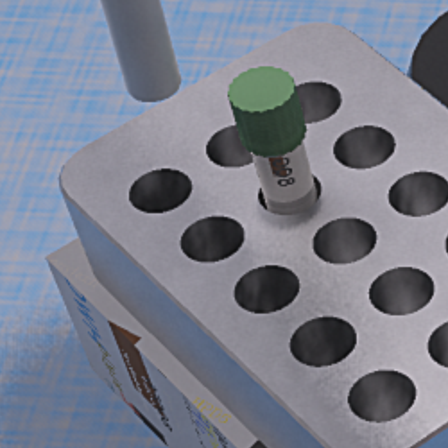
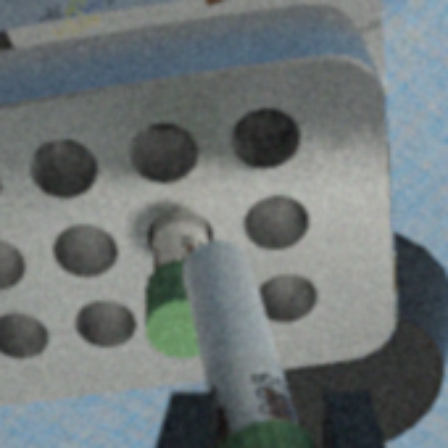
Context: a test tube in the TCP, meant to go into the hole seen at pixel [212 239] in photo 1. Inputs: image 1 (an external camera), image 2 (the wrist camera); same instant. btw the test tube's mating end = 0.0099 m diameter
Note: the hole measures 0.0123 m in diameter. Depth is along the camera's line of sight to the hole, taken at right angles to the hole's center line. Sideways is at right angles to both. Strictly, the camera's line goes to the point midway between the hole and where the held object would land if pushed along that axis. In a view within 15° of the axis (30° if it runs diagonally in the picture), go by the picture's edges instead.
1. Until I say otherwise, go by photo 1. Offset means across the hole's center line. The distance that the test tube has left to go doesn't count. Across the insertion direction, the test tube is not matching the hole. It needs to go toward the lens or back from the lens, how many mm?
Toward the lens, 7.4 mm.
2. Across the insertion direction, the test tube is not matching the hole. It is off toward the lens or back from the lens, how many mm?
Back from the lens, 7.4 mm.
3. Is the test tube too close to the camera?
No.
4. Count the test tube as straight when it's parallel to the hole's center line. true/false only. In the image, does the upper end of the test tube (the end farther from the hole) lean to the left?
false
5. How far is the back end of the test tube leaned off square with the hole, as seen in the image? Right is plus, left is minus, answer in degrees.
2°
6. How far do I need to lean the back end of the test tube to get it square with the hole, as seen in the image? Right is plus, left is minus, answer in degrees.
-2°
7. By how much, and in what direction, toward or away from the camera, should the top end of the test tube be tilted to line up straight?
7° toward the camera
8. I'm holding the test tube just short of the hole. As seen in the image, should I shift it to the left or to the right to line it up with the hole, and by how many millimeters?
To the right, 1.4 mm
